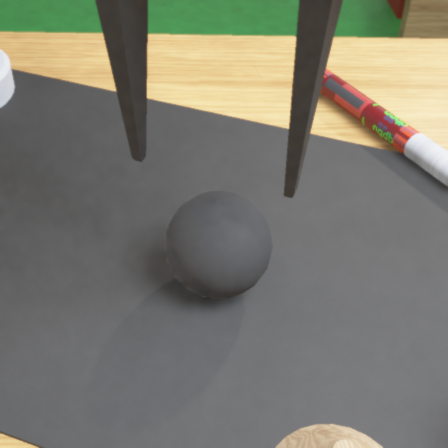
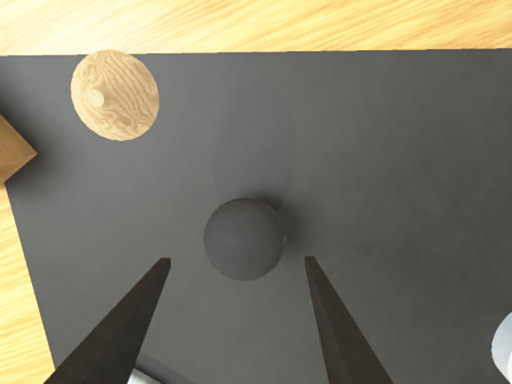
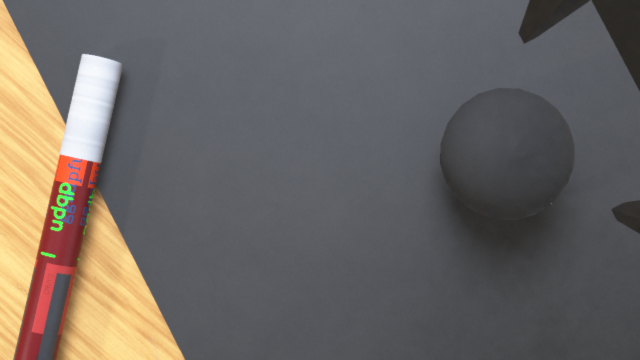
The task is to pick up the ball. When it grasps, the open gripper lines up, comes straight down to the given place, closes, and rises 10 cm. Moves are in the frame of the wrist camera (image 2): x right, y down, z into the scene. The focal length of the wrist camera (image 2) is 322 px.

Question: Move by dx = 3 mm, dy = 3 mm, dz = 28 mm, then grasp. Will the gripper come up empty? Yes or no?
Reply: Yes
